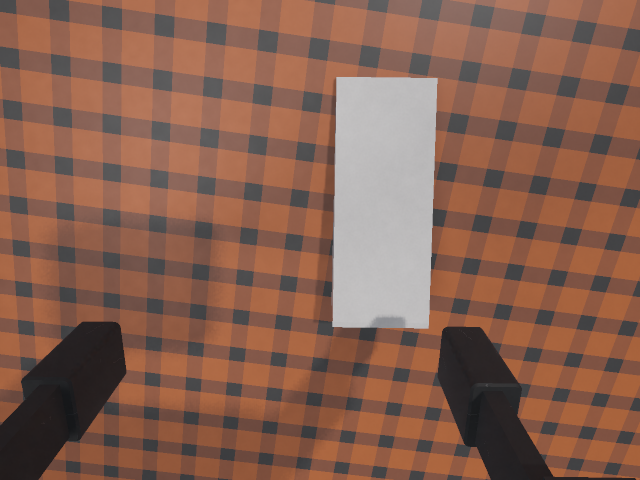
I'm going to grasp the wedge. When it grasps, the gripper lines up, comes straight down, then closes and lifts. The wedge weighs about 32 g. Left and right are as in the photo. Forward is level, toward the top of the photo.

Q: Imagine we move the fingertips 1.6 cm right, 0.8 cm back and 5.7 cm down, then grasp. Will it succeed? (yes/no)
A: yes

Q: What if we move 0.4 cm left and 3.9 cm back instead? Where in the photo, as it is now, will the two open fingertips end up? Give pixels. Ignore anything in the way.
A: (129, 467) and (416, 471)

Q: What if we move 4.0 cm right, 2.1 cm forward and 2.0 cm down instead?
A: (280, 250) and (565, 254)

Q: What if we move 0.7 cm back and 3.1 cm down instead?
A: (165, 318) and (415, 321)

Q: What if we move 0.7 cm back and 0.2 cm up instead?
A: (125, 376) and (438, 380)

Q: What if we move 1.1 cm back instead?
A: (129, 384) and (436, 389)

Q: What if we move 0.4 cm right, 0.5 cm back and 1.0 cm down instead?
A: (153, 344) and (441, 348)
